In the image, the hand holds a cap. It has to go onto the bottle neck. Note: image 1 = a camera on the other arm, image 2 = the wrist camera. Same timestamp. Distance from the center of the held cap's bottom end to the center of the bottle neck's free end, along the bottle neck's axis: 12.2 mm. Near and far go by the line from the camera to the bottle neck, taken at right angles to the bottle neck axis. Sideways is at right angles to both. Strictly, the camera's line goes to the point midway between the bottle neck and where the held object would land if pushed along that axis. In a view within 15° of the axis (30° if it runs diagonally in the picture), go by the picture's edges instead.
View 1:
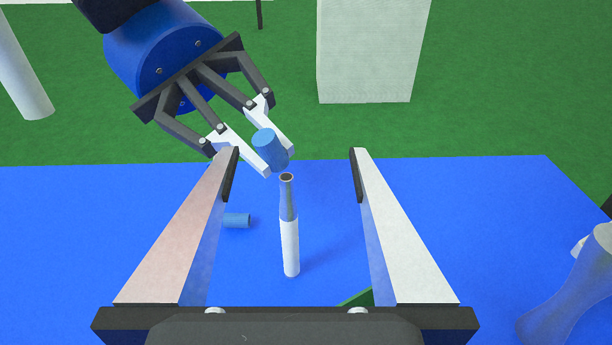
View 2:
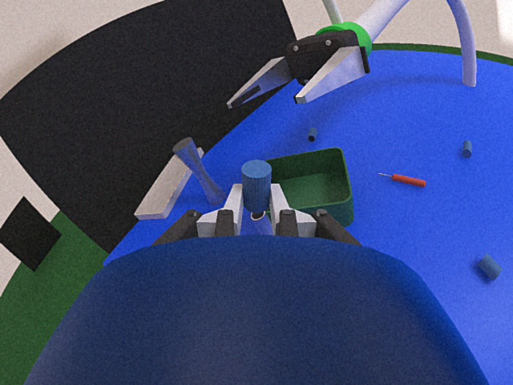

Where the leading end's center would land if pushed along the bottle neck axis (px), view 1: (279, 177)
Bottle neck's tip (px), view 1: (286, 176)

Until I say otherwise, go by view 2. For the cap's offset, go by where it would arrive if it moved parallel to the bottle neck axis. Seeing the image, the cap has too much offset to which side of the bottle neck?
The right

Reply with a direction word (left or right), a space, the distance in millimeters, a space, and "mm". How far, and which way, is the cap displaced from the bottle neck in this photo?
right 2.6 mm
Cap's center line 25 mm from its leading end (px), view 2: (256, 171)

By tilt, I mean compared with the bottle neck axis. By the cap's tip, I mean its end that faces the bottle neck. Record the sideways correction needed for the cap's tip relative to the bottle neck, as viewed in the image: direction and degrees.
Right, 19°

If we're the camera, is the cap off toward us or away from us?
toward us

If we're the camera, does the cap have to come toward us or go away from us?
away from us

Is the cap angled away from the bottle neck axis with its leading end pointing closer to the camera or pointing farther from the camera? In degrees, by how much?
Farther, 9°

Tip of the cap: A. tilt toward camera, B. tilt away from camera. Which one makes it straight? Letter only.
A
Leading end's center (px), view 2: (256, 203)
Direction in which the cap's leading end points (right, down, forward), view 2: [0.00, 0.72, 0.69]
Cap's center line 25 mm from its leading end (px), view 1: (264, 138)
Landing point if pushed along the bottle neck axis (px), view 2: (263, 215)
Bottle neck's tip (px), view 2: (257, 213)
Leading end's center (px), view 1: (278, 163)
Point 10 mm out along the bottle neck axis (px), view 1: (285, 165)
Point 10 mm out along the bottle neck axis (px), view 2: (252, 203)

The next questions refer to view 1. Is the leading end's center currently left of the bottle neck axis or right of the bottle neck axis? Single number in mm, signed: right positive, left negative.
-4.6

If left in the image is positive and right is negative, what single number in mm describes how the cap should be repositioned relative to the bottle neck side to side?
-4.6 mm
